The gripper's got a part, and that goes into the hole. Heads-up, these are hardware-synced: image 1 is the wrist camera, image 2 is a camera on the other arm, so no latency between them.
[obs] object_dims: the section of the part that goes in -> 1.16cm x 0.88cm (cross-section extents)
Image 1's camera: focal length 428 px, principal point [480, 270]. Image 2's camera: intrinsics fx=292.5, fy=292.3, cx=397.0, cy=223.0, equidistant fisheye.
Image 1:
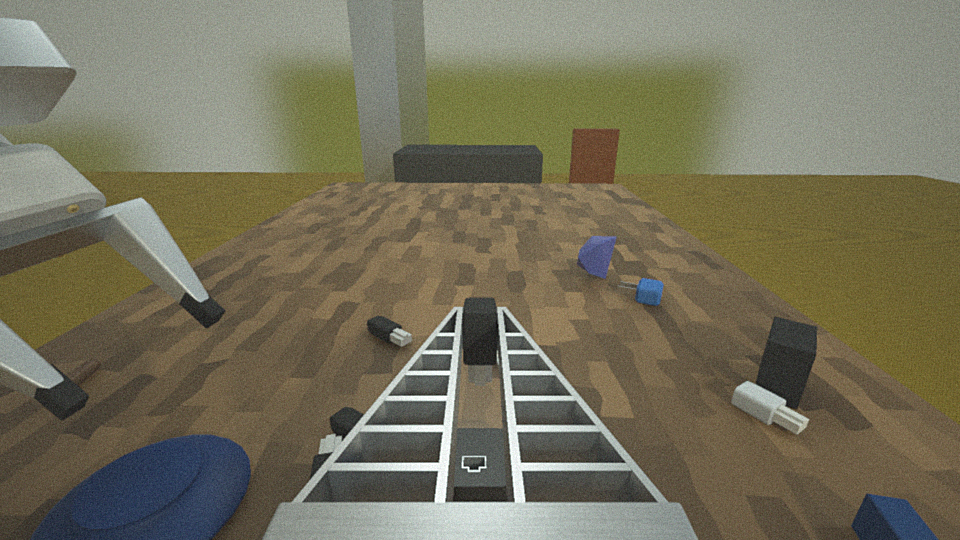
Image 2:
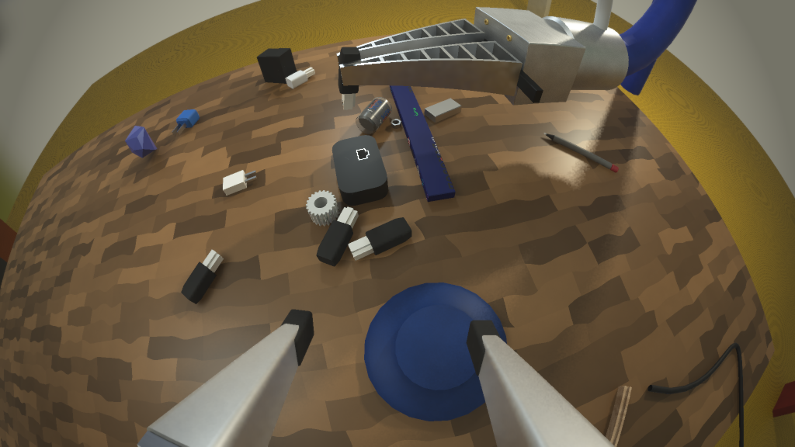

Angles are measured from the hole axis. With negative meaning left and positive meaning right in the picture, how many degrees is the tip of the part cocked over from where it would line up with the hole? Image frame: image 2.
-10.7°

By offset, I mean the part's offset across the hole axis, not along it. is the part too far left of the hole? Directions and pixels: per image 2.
yes

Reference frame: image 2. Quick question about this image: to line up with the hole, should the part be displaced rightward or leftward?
It should be displaced rightward.

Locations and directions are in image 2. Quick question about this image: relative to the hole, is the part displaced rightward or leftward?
It's displaced leftward.

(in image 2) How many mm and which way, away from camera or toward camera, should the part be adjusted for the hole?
3.0 mm toward the camera.
